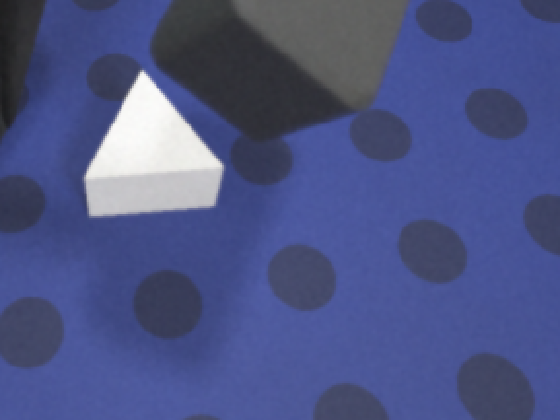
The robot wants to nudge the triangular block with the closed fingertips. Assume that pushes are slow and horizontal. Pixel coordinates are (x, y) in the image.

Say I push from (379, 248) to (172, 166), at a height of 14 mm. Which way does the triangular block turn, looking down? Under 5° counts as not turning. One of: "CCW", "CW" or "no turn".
no turn
